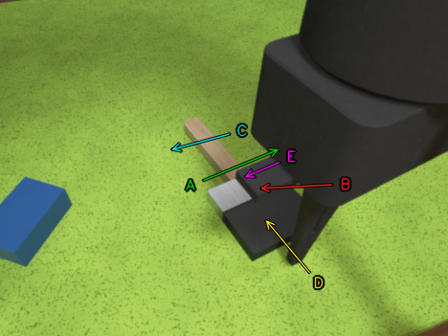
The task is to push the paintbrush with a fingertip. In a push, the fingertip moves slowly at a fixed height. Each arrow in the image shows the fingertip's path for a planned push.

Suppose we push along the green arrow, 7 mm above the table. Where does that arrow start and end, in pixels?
From [203, 180] to [277, 150]

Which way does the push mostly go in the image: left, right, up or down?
right

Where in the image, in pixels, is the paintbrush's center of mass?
[244, 188]

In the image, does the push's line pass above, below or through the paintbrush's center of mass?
Above it

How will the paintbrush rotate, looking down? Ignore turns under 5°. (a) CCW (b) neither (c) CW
c
